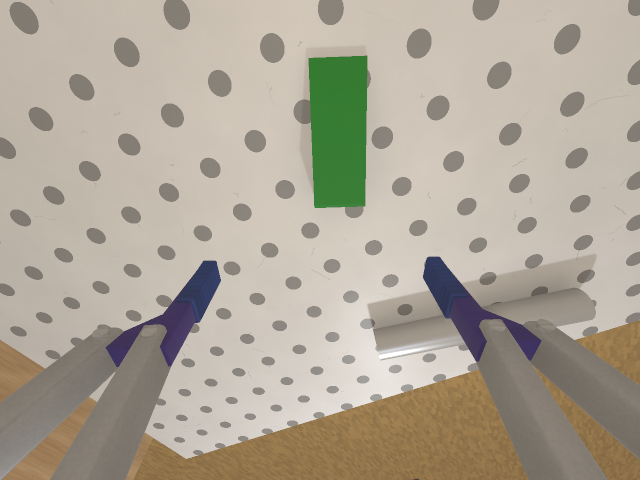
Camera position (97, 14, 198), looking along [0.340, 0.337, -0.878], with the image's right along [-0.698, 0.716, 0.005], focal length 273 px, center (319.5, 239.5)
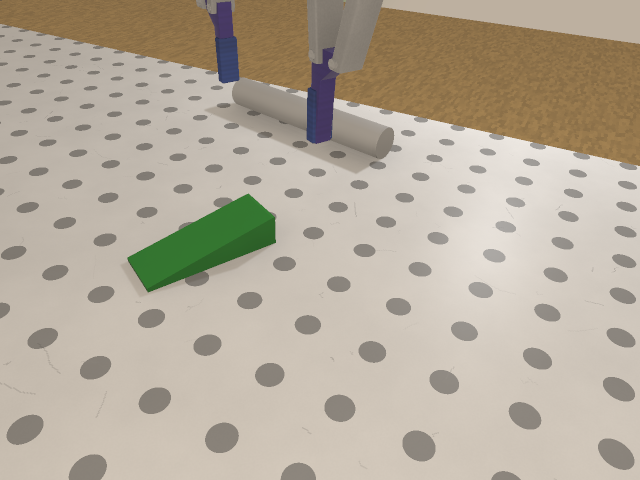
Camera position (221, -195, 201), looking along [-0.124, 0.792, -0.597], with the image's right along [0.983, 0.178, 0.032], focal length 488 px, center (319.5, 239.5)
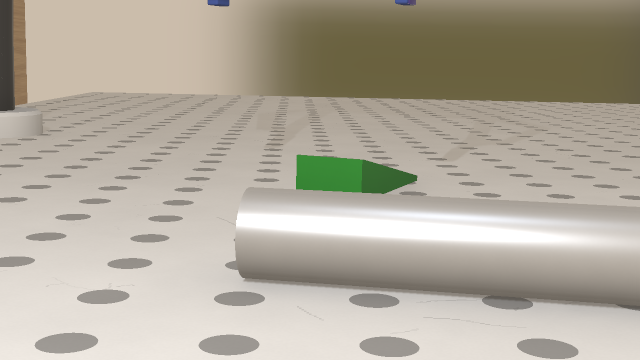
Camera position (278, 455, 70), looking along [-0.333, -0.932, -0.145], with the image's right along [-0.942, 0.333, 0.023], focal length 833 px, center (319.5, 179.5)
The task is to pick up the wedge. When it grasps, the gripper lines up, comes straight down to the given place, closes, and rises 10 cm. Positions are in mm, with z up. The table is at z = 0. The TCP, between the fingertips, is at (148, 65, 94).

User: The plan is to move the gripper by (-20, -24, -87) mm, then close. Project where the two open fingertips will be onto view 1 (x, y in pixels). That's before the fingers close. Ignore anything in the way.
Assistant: (247, 160) and (384, 157)

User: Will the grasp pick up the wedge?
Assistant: Yes

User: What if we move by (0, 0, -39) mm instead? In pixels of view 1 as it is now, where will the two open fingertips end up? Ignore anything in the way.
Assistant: (240, 232) and (401, 229)
